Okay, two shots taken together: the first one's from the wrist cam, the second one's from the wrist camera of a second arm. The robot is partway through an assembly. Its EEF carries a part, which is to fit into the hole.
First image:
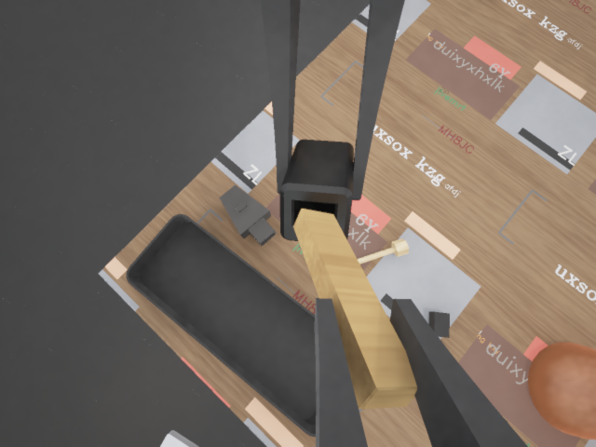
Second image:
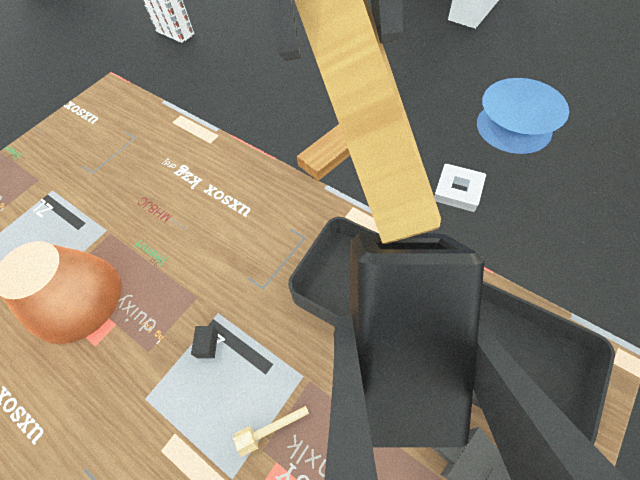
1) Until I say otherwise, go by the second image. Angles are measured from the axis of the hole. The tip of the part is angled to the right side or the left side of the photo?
It is angled to the right side.

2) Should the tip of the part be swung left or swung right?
It should be swung left.

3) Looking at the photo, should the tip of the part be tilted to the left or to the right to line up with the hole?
To the left.
